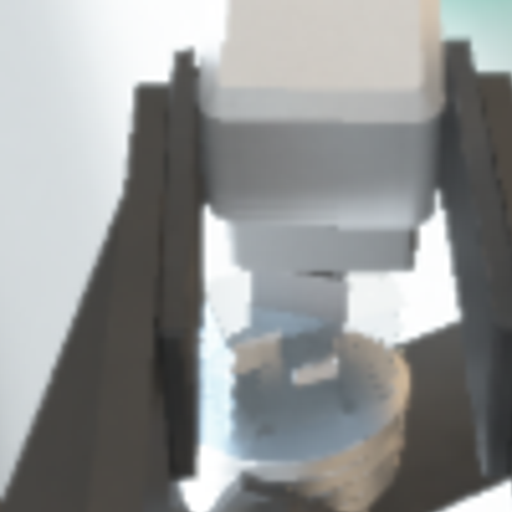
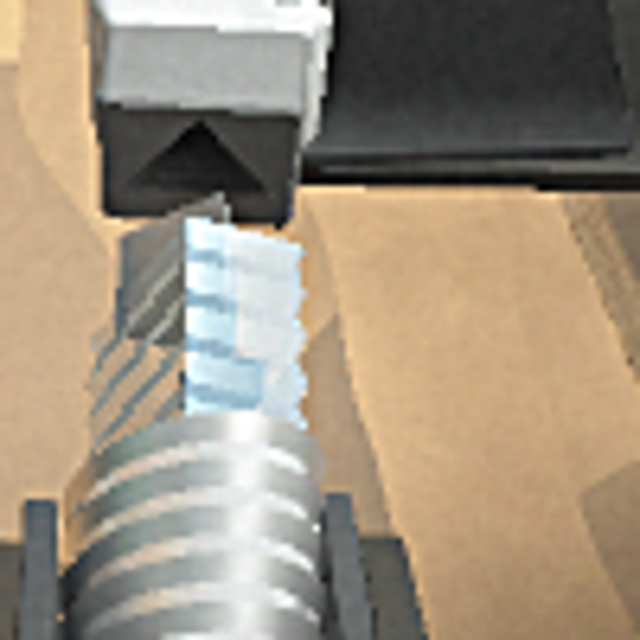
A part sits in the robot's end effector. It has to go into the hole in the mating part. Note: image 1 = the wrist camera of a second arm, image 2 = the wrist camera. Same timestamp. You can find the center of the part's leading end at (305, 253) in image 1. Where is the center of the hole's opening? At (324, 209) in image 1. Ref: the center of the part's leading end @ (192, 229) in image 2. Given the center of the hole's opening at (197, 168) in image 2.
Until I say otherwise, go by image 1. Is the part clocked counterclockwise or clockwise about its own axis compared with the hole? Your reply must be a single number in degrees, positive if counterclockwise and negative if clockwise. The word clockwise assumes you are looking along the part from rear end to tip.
-23
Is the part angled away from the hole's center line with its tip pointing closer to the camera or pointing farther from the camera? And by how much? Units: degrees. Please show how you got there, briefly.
Tip at (305, 253)
30 mm back along its center line: (293, 437)
If it were straight, that would be at (310, 423)
The difference has a component of 13.8 px closer to the camera
At about 7.91 px/mm, that's 13.8 / 7.91 = 1.7 mm
Its rear end leans asin(1.7 / 30) = 3° that way, so its tip points farther from the camera
So: 3° farther
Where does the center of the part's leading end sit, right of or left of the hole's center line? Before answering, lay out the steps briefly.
Tip at (305, 253), hole at (324, 209)
Gap along the axis ≈ 6.5 mm
Pushed straight in, it lands at (303, 209)
Its miss has a component of 20.4 px left
Scale that way ≈ 10.65 px/mm
Offset = 20.4 / 10.65 = 1.9 mm
So: Left
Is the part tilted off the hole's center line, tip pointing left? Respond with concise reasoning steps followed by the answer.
Tip at (305, 253)
30 mm back along its center line: (293, 437)
If it were straight, that would be at (310, 423)
The difference has a component of 17.2 px left
At about 9.16 px/mm, that's 17.2 / 9.16 = 1.9 mm
Its rear end leans asin(1.9 / 30) = 4° that way, so its tip points right
So: No
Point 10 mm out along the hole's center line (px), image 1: (325, 275)
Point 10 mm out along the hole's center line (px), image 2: (188, 282)
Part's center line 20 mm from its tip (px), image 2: (190, 467)
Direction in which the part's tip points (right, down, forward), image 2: [0.05, -0.88, 0.46]
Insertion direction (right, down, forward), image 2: [0.11, -0.91, 0.41]
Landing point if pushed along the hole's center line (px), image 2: (198, 155)
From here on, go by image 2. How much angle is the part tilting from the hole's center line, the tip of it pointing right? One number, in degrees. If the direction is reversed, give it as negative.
-3
